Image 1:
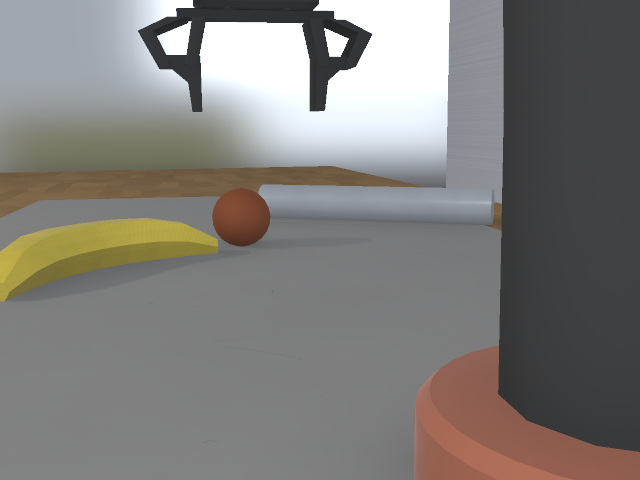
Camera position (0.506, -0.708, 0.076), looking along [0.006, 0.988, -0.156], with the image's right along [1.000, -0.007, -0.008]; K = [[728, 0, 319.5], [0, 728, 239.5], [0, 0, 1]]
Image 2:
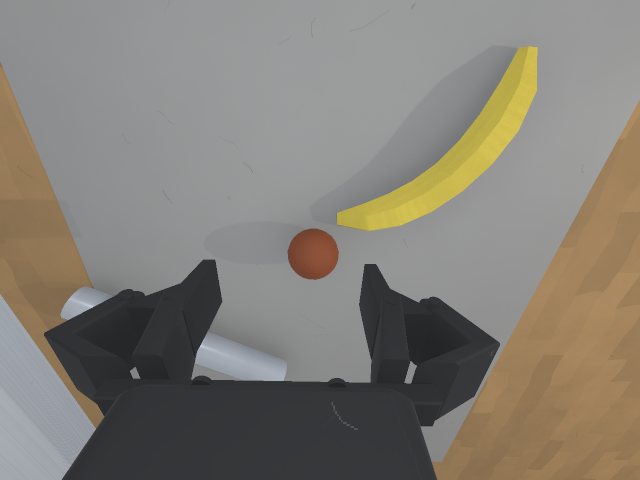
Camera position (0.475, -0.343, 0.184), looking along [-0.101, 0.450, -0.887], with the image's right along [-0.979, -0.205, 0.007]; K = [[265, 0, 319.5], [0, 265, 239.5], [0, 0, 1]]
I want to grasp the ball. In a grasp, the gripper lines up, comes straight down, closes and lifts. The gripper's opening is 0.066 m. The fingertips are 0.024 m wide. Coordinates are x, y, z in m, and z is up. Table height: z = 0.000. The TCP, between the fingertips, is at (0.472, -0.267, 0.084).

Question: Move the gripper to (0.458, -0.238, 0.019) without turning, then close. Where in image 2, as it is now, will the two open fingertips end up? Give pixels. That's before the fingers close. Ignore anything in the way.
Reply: (266, 263) and (355, 265)

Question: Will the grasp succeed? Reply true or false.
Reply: true

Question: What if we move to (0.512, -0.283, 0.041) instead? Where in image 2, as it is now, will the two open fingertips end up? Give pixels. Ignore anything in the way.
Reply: (172, 202) and (289, 206)

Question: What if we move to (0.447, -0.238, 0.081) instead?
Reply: (267, 328) and (390, 331)
